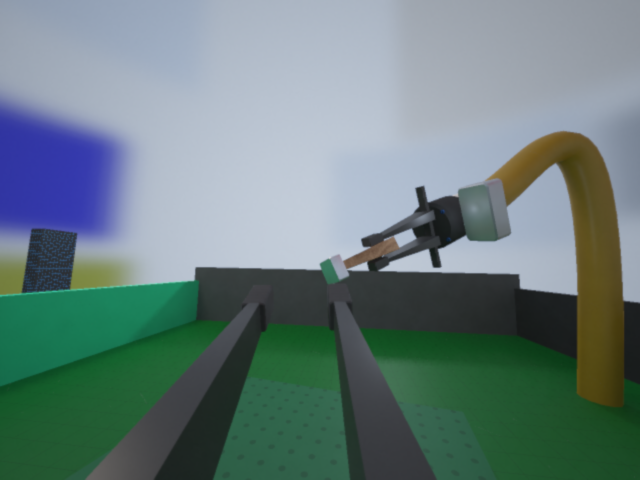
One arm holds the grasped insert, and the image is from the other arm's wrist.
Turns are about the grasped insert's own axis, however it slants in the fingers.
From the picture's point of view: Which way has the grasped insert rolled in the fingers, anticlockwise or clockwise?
anticlockwise
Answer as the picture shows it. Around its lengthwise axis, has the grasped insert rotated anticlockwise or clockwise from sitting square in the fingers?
anticlockwise
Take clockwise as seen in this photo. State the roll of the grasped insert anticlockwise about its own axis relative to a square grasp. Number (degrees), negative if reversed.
17
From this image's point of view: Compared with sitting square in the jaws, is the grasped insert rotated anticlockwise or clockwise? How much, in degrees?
anticlockwise, 17 degrees
